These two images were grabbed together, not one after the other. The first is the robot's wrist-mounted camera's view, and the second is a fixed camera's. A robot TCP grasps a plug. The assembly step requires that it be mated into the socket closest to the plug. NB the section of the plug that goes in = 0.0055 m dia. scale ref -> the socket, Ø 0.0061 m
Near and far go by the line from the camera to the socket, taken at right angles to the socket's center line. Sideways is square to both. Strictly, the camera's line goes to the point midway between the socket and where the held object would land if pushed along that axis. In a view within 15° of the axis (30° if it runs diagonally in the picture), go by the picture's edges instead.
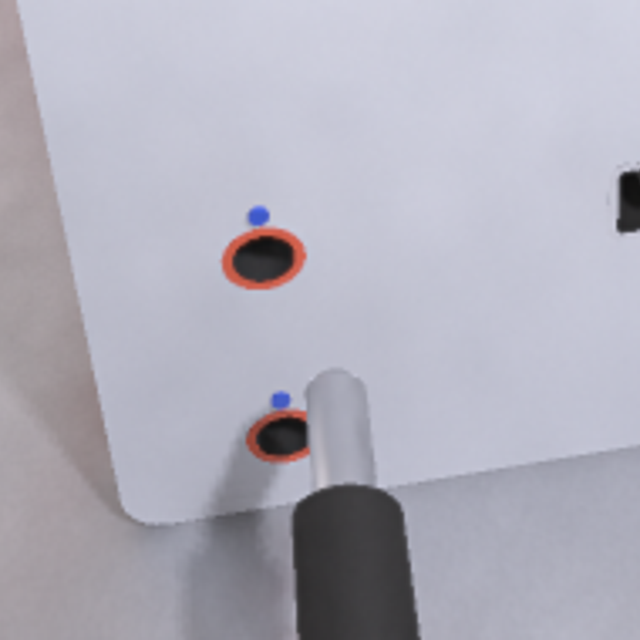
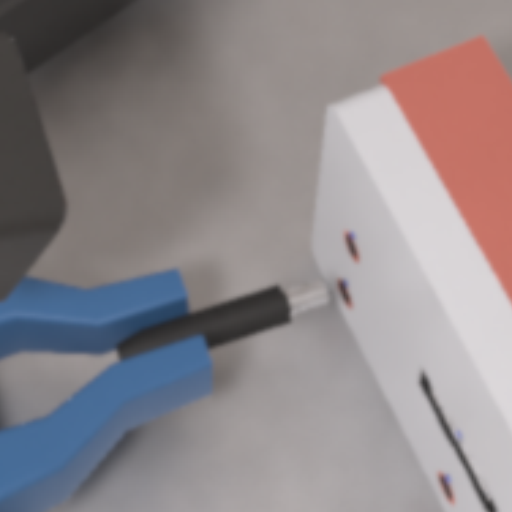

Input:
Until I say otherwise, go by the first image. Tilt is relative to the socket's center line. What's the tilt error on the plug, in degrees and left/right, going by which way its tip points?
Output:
5° right
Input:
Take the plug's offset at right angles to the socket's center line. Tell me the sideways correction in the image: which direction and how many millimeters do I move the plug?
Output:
Left, 5 mm
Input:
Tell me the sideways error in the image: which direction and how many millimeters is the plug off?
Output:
Right, 5 mm
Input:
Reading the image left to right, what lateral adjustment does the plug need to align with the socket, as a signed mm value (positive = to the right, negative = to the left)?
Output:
-5 mm
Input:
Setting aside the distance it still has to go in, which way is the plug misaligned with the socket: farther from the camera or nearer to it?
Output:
Farther
